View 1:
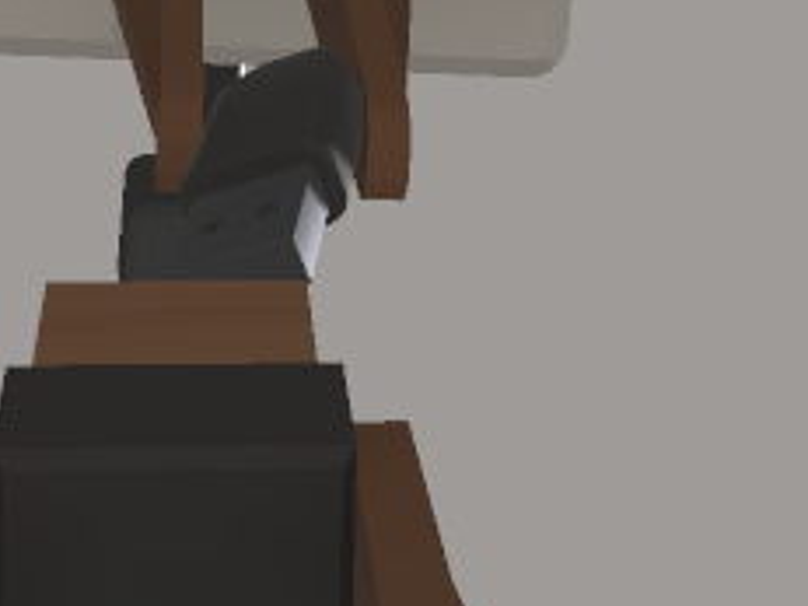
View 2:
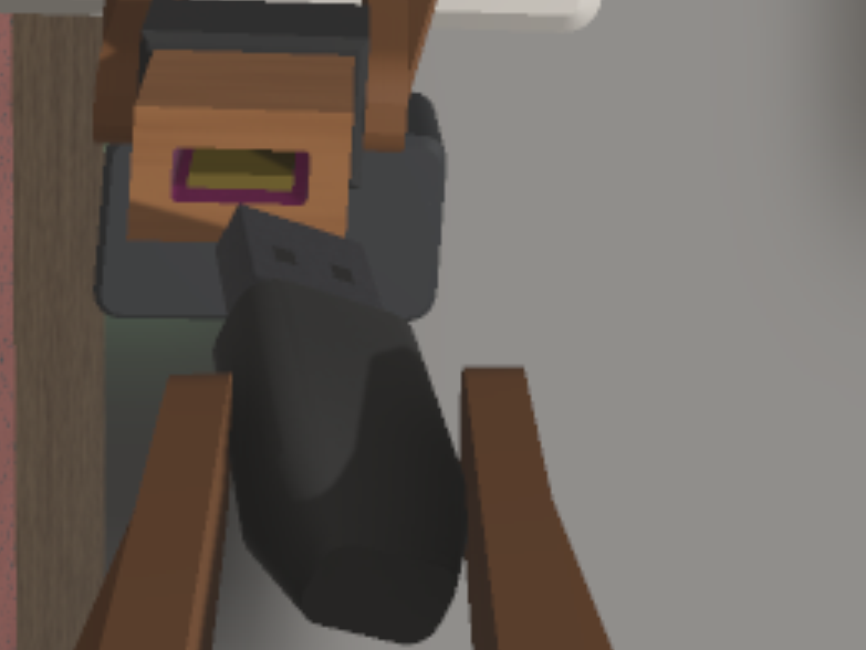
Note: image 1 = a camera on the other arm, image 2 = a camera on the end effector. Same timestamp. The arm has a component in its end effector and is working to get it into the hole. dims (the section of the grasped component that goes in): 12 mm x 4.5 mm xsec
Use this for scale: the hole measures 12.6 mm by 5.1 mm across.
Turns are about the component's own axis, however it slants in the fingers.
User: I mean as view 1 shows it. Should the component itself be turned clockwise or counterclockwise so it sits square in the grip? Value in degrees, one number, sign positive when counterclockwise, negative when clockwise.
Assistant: -27
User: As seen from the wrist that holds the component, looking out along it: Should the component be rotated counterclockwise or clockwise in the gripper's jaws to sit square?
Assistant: Counterclockwise
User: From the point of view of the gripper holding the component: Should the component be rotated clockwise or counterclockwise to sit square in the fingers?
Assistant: Counterclockwise
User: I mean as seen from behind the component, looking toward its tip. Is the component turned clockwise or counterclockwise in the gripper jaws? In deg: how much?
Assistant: Clockwise, 27°
